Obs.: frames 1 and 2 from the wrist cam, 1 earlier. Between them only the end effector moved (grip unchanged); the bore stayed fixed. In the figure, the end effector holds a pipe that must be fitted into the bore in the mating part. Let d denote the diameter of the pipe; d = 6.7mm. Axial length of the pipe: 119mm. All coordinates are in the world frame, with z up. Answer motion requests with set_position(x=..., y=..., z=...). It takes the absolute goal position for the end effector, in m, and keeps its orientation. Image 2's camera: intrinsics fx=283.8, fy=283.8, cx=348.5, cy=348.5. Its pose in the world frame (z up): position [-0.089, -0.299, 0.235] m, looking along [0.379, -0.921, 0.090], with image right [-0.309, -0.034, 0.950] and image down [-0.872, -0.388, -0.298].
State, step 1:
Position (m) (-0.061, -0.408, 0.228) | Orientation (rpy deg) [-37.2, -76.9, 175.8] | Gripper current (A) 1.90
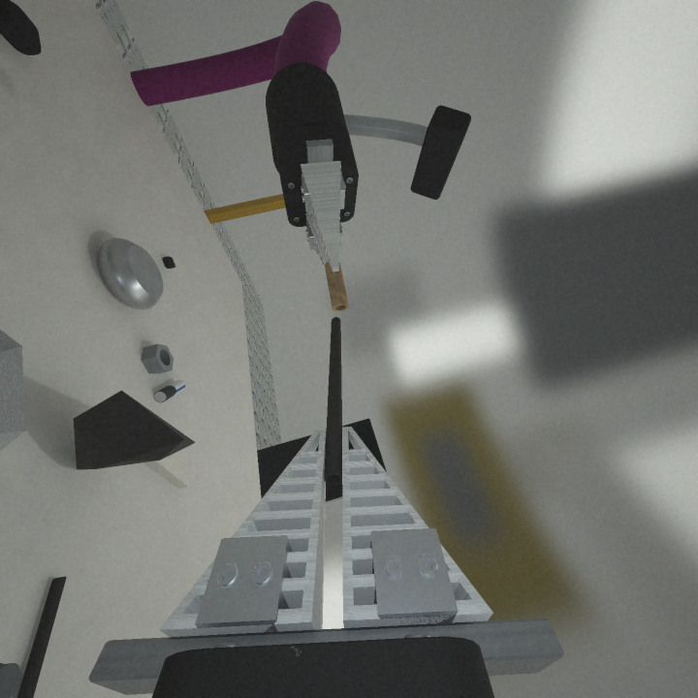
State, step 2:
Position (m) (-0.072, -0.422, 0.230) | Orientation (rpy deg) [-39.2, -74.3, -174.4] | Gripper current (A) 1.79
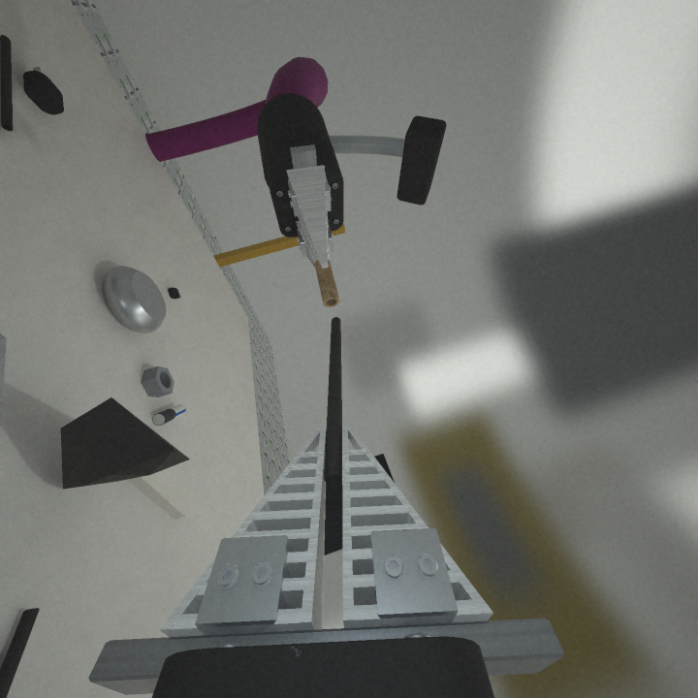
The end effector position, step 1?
(-0.061, -0.408, 0.228)
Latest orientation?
[-39.2, -74.3, -174.4]
